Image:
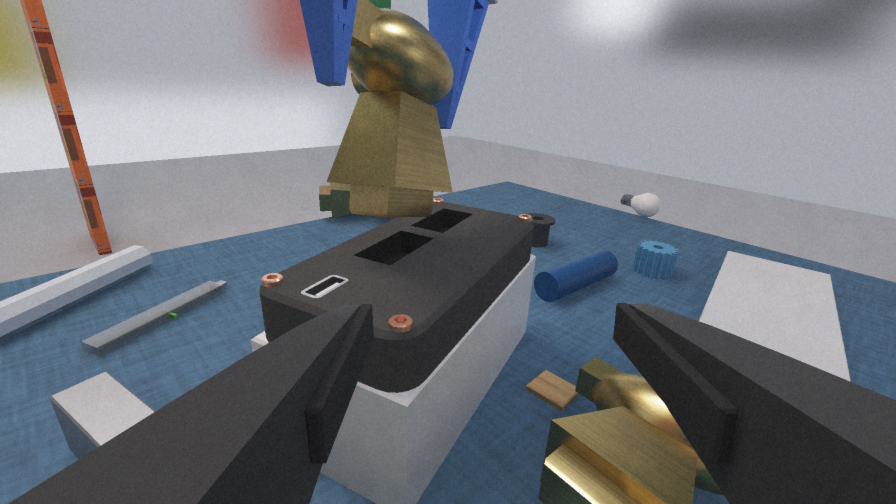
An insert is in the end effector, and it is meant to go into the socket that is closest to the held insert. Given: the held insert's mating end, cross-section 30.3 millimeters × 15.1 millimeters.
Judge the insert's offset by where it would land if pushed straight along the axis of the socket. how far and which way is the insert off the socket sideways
1 mm left
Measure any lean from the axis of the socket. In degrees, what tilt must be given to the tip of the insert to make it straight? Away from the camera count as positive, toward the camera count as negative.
+15°
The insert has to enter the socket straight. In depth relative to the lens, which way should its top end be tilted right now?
Toward the lens
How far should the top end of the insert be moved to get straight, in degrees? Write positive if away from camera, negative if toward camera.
-15°
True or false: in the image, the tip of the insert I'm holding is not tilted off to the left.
False
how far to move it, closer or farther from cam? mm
farther, 4 mm
